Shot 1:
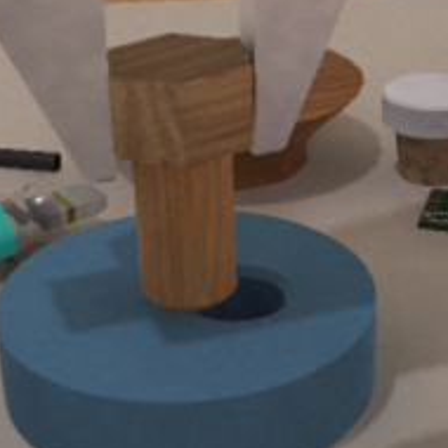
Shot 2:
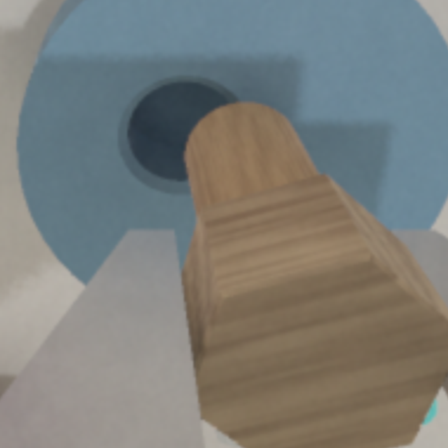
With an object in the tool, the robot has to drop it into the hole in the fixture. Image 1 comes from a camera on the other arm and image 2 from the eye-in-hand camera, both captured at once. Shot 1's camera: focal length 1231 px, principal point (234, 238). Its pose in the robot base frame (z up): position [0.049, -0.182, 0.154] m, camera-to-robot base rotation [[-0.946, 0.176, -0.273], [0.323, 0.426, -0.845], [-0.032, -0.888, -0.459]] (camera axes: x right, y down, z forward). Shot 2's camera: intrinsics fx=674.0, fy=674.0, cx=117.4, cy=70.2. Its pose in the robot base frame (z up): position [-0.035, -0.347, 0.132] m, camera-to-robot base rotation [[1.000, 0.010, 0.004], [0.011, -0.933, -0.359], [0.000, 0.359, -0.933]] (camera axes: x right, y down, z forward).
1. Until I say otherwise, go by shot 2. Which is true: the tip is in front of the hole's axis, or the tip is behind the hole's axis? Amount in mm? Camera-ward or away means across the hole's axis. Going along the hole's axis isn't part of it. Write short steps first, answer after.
Shot 2: tip at (240, 149), hole at (183, 137)
Shot 1: tip at (189, 292), hole at (237, 292)
Let g be the gap along the axis, d the offset away from shot 2's camera, and s the offset to the right in shot 2
s ≈ 9.3 mm
In shot 2 it looks 4.0 mm out along the axis: 0.46 g + 0.89 d - 0.07 s = 4.0
In shot 1 it looks 0.4 mm out along the axis: 0.87 g + 0.41 d - 0.29 s = 0.4
Solving: g = 1.5 mm, d = 4.5 mm
Final answer: behind, 4.5 mm

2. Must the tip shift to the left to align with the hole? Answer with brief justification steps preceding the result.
Tip at (240, 149), hole at (183, 137)
Gap along the axis ≈ 1.4 mm
Pushed straight in, it lands at (238, 145)
Its miss has a component of 50.6 px to the right
Scale that way ≈ 5.47 px/mm
Offset = 50.6 / 5.47 = 9.3 mm
Final answer: yes
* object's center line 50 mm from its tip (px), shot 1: (177, 71)
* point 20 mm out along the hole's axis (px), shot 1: (234, 209)
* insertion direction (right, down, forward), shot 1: [0.03, 0.89, 0.46]
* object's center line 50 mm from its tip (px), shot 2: (315, 354)
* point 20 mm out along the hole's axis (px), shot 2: (195, 195)
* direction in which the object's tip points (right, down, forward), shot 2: [0.00, -0.36, 0.93]
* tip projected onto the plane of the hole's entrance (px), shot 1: (189, 297)

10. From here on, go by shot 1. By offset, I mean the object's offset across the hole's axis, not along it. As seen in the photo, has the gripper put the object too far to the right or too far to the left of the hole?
It has put it too far to the left.

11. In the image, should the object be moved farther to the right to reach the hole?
Yes
